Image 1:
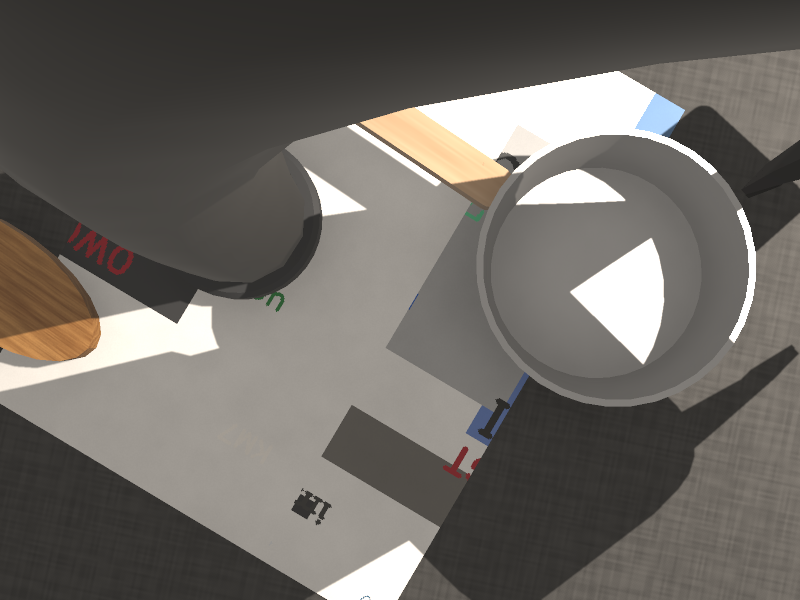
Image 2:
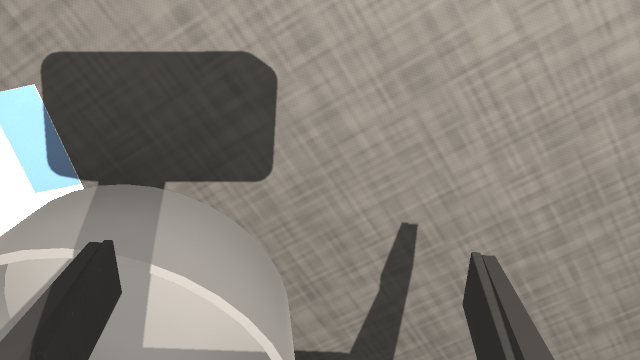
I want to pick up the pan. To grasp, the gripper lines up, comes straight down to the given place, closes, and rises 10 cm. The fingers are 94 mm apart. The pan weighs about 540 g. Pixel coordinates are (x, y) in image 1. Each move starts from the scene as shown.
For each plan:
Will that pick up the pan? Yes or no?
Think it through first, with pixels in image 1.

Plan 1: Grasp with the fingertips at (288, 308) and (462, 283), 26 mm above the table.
Way in: a finger hits the pan at (477, 281).
Answer: No

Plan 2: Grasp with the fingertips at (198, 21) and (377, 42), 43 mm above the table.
Way in: clear.
The fingers overlap it by 8 mm from their tips.
They only catch its edge, so the first finger pushes it aside.
Answer: No
